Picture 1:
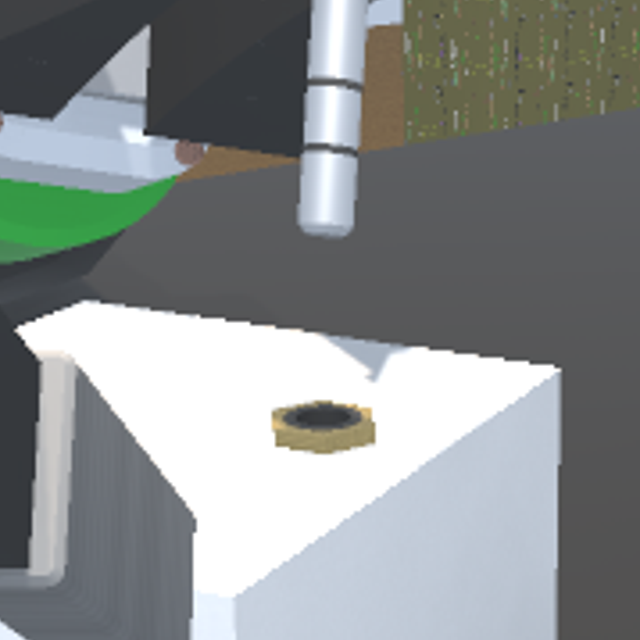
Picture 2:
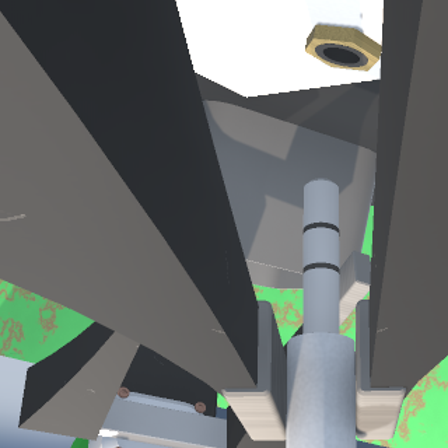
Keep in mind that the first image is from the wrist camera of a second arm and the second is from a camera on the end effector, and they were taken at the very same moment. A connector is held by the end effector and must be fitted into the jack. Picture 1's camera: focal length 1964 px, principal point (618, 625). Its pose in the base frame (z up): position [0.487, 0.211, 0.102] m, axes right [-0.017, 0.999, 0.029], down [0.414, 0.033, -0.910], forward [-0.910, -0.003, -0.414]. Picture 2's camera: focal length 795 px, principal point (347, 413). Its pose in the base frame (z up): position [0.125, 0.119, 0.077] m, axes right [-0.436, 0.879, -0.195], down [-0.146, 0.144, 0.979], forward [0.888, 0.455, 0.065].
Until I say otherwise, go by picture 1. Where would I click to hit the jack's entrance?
(323, 417)
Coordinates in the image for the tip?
(324, 234)
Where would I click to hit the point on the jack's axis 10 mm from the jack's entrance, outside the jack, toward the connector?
(320, 337)
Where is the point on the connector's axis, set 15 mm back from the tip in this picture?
(333, 104)
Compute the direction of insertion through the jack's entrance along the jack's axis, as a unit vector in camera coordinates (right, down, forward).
[-0.03, 0.91, 0.41]
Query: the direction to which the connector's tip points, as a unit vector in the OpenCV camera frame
[-0.08, 0.99, 0.08]
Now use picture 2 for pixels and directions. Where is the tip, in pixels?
(321, 184)
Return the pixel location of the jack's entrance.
(341, 55)
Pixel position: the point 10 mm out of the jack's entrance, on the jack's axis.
(330, 112)
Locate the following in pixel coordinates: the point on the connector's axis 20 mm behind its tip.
(321, 288)
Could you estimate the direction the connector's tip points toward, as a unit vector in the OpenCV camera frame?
[-0.01, -0.97, 0.22]
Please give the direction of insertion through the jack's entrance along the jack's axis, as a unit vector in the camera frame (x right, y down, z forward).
[0.19, -0.98, -0.07]
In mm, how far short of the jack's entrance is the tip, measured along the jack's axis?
22.5 mm
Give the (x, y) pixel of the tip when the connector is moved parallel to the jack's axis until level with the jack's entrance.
(345, 58)
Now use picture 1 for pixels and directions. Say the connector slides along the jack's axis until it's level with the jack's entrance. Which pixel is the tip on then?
(331, 418)
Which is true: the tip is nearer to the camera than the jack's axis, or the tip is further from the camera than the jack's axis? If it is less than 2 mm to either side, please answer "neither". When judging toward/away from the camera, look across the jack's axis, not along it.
neither
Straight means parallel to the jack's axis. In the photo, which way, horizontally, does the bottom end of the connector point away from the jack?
Left
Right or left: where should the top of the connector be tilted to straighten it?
left
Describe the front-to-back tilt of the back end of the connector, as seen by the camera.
Leaning away from the camera
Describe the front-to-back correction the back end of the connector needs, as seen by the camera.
Leaning toward the camera
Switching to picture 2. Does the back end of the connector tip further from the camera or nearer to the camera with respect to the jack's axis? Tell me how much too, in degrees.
Nearer, 18°
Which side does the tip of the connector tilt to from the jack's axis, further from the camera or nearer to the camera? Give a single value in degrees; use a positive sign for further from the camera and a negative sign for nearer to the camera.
18
